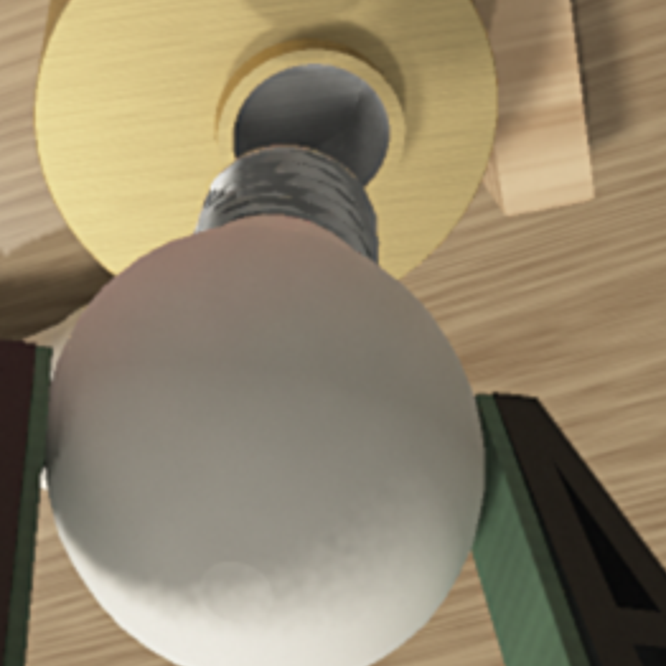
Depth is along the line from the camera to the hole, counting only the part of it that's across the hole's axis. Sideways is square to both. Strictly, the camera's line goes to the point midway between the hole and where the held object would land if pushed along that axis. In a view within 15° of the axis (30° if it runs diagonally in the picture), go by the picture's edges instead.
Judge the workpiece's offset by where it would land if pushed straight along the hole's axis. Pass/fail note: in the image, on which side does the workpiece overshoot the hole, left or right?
Left
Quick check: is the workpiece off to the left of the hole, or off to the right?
It's off to the left.
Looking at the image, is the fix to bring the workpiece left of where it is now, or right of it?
The fix is to bring it right.
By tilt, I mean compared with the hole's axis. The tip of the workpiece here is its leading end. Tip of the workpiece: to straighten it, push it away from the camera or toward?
Toward
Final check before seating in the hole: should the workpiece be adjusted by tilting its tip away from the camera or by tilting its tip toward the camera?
It should be adjusted by tilting its tip 5° toward the camera.
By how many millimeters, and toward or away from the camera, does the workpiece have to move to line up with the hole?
4 mm away from the camera.
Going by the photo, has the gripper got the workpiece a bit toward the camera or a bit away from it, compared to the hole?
A bit toward the camera, 4 mm.
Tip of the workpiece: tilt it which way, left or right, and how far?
10° to the left
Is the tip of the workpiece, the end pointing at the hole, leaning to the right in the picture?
Yes
